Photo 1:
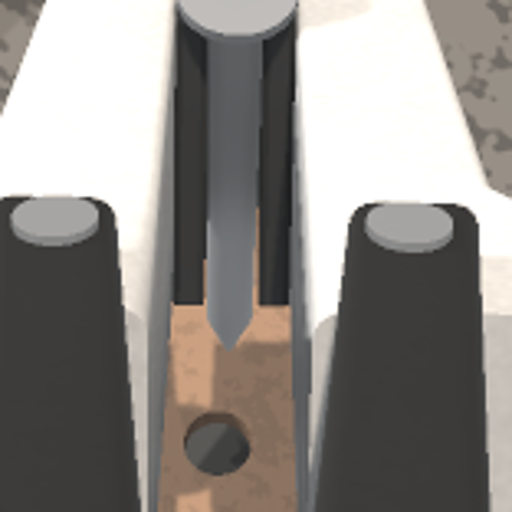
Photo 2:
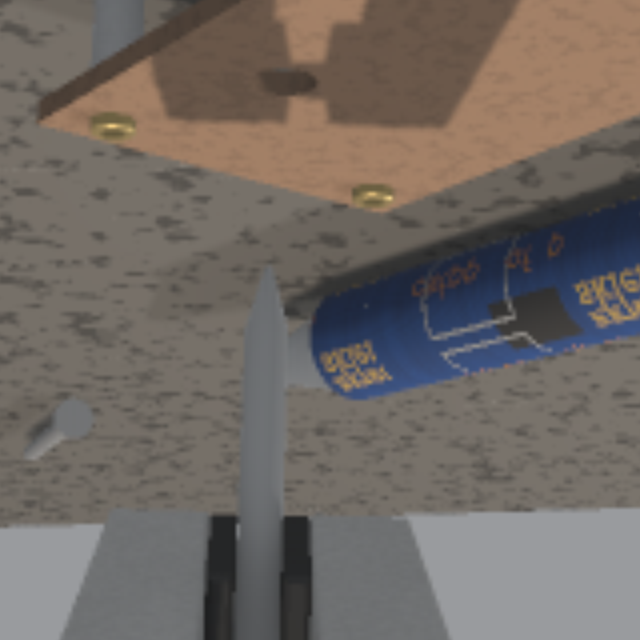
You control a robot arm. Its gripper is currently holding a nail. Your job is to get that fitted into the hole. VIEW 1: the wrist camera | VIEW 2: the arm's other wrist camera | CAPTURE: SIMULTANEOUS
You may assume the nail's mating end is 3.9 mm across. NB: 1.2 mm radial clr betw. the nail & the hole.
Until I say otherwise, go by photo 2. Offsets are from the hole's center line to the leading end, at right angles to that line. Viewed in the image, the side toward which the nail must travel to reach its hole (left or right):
Right
